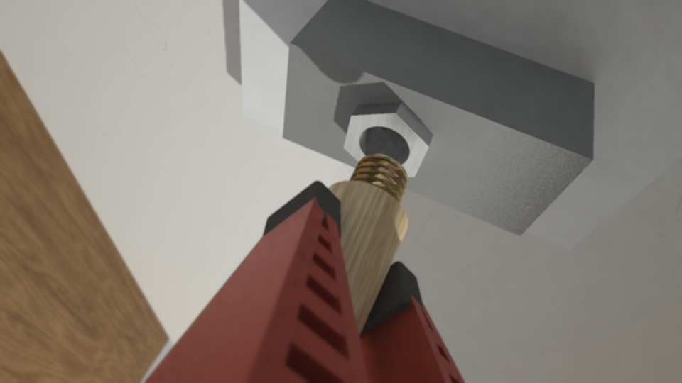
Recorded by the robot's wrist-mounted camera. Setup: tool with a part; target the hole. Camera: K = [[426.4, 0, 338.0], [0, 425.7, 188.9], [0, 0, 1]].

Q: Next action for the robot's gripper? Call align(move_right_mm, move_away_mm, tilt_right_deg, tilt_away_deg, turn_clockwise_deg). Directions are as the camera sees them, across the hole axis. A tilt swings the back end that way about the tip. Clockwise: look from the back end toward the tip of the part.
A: align(-3.0, 4.5, 0, 0, 0)
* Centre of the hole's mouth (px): [383, 147]
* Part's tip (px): [382, 172]
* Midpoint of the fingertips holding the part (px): [344, 249]
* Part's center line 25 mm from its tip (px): [352, 239]
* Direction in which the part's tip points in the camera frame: [0.37, -0.70, 0.61]
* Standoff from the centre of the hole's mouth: 14.2 mm
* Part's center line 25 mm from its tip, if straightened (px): [352, 239]
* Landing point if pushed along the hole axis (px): [396, 141]
